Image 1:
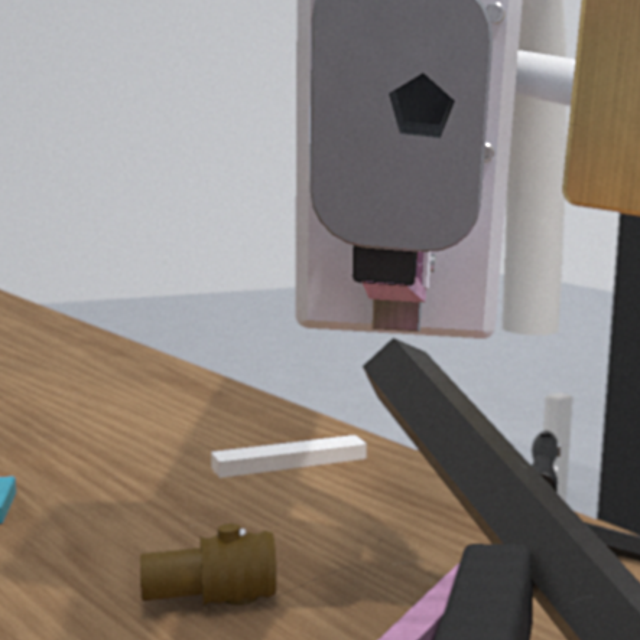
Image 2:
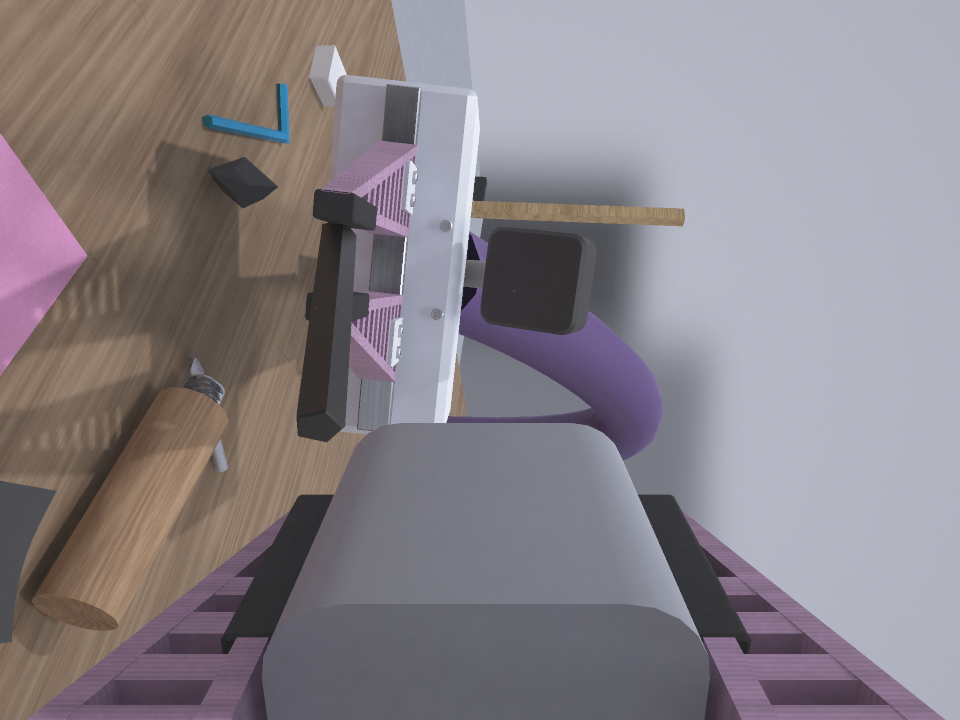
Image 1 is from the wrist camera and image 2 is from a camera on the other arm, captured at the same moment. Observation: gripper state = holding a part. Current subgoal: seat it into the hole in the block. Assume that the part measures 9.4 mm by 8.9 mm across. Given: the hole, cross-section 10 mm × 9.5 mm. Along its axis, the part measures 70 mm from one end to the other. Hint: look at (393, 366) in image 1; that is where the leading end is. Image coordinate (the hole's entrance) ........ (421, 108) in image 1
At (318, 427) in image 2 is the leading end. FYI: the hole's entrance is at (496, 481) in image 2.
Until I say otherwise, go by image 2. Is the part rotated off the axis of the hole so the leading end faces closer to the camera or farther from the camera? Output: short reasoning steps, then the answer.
Leading end at (318, 427)
50 mm back along its center line: (333, 275)
If it were straight, that would be at (365, 349)
The difference has a component of 67.8 px closer to the camera
At about 3.75 px/mm, that's 67.8 / 3.75 = 18.1 mm
Its back end leans asin(18.1 / 50) = 21° that way, so its leading end points farther from the camera
=> farther
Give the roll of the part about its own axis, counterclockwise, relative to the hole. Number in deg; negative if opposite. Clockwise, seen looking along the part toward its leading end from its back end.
7
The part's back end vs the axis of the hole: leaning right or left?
left
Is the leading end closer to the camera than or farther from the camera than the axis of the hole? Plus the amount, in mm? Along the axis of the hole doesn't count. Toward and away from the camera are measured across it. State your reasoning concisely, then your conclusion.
Leading end at (318, 427), hole at (496, 481)
Gap along the axis ≈ 24.1 mm
Pushed straight in, it lands at (280, 492)
Its miss has a component of 65.6 px farther from the camera
Scale that way ≈ 5.73 px/mm
Offset = 65.6 / 5.73 = 11.4 mm
=> farther, 11.4 mm
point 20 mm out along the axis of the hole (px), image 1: (419, 122)
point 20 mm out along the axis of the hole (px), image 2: (495, 428)
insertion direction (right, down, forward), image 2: [0.00, 0.31, -0.95]
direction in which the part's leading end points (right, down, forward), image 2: [0.11, 0.68, -0.73]
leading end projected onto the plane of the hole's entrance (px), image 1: (400, 315)
